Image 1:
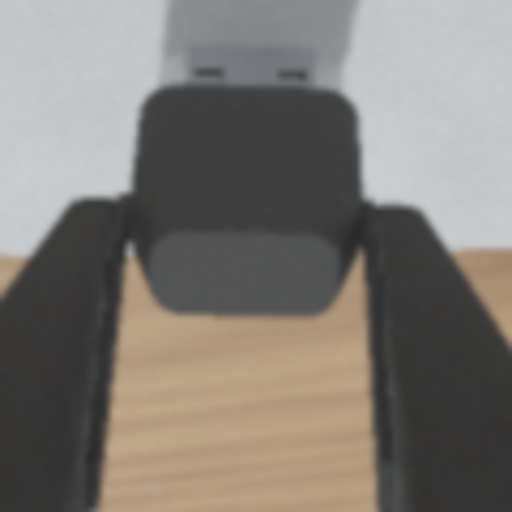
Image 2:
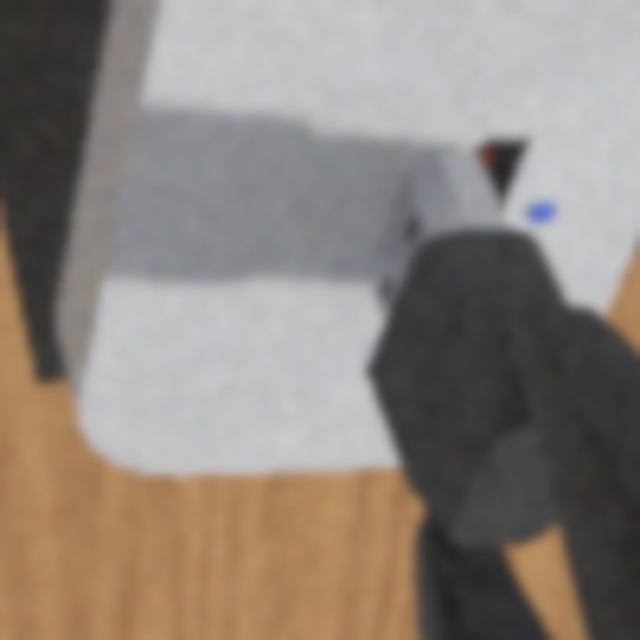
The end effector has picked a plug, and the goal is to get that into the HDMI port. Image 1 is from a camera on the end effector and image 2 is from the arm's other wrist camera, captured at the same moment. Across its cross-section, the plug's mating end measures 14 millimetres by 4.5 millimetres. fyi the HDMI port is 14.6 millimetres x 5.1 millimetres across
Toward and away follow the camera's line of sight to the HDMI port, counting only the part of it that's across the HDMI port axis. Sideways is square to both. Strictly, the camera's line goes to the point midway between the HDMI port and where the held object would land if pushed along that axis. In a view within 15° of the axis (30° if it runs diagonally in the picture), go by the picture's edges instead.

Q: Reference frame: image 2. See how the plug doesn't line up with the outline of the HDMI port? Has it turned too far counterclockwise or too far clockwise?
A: clockwise

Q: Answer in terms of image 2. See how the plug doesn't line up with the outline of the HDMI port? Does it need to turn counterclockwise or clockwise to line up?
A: counterclockwise

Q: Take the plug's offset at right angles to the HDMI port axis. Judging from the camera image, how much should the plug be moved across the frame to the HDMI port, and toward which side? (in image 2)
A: 3.7 mm toward the right

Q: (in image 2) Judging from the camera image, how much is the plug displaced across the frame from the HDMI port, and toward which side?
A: 3.7 mm toward the left

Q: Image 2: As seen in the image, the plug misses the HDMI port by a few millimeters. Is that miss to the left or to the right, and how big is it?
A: To the left, 3.7 mm
